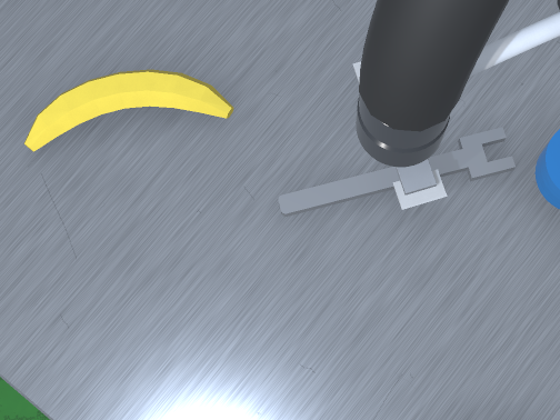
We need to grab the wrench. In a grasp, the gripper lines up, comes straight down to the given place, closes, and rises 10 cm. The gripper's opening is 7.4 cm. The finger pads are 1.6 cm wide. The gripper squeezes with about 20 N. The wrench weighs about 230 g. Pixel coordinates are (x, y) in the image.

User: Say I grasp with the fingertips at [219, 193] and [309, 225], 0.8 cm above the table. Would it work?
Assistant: No
